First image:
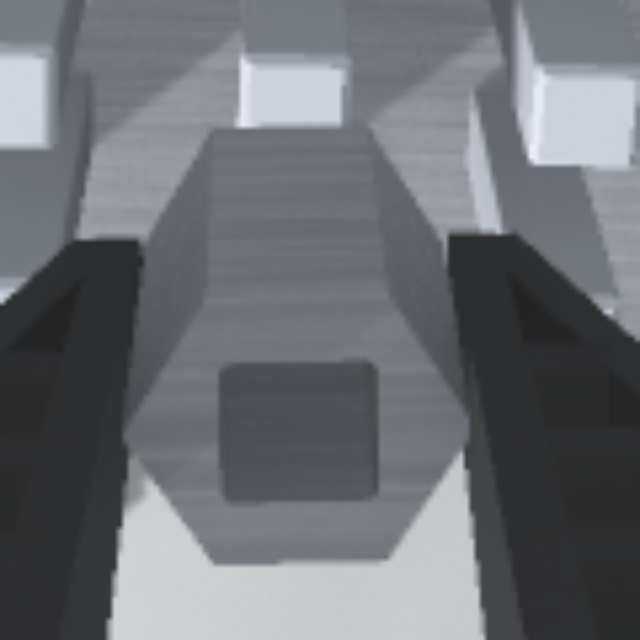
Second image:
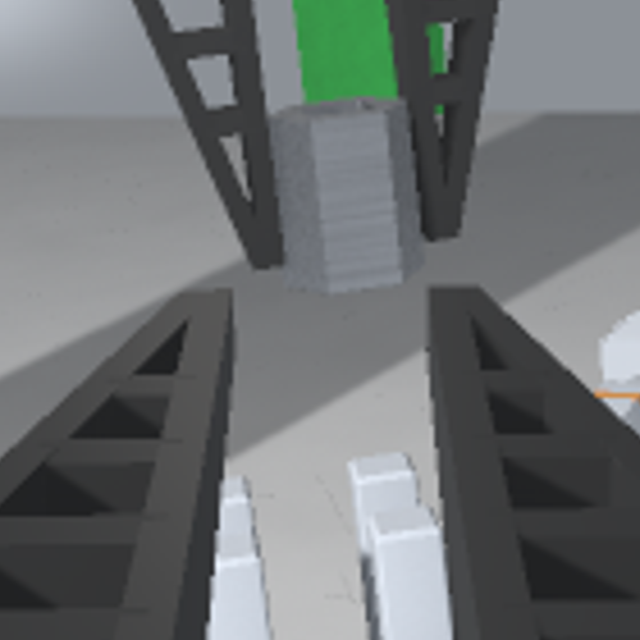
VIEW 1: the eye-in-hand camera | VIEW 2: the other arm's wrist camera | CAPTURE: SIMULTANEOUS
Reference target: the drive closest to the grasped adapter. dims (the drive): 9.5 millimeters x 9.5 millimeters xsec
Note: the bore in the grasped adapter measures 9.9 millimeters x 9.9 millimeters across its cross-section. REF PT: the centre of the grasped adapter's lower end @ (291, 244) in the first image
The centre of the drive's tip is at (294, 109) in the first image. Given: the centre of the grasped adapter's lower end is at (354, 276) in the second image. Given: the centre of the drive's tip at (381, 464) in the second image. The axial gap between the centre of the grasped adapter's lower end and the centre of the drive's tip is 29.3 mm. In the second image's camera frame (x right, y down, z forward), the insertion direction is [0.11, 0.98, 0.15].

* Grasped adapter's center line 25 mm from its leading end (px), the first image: (298, 426)
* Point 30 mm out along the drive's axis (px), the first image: (298, 277)
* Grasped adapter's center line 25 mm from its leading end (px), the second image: (337, 113)
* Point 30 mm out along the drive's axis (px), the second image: (359, 274)
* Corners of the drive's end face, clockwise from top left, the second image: (352, 459), (403, 451), (411, 469), (359, 477)
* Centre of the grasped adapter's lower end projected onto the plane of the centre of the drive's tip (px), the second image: (375, 459)
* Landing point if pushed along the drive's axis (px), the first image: (289, 84)
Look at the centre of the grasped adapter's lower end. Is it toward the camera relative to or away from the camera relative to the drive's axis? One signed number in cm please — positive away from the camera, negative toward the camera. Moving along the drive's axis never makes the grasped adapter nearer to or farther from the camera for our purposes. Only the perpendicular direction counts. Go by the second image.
0.2
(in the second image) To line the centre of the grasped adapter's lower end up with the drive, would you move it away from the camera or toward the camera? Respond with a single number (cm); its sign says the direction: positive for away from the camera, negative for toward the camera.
-0.2
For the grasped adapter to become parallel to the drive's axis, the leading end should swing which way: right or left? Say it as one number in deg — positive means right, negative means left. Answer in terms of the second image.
0
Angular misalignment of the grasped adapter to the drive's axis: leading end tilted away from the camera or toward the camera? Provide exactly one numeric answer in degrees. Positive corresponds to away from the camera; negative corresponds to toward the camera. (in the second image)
-1
